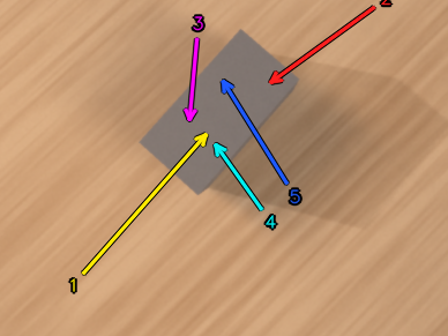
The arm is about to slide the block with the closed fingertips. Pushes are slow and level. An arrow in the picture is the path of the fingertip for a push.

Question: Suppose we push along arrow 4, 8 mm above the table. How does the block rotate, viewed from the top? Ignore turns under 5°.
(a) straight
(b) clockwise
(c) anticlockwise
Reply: b

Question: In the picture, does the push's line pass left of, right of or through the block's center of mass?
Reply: Left of it

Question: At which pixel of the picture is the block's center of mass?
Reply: (223, 114)

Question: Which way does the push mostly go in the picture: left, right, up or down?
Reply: up
